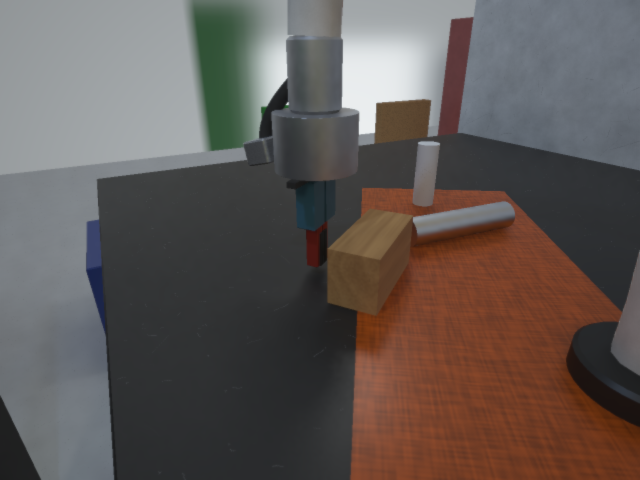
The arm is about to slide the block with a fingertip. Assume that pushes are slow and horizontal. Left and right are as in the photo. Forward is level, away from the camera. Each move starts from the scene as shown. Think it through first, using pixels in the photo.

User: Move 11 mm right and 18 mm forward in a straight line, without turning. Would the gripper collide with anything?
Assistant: Path of the gripper's tip: (317, 261) to (327, 253)
Height above the table: 7 mm to 7 mm
Nothing is in the way.
Answer: No.

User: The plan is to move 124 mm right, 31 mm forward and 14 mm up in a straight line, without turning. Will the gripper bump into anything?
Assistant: Path of the gripper's tip: (317, 261) to (428, 236)
Height above the table: 7 mm to 21 mm
After 39 mm, a finger hits the block at (367, 211).
Answer: Yes.

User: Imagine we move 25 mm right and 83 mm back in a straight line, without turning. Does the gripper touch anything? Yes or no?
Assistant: Path of the gripper's tip: (317, 261) to (345, 307)
Height above the table: 7 mm to 7 mm
After 42 mm, a finger hits the block at (349, 229).
Answer: Yes
